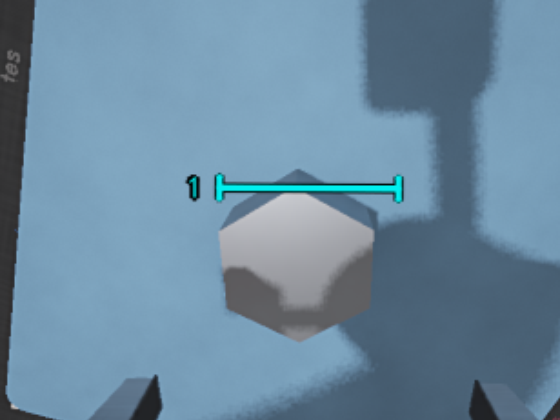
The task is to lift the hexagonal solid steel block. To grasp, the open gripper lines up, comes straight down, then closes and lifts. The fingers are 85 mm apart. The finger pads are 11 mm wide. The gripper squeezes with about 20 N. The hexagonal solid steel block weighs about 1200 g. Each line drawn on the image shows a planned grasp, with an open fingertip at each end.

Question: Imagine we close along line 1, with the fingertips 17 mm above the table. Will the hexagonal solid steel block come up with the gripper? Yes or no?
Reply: No
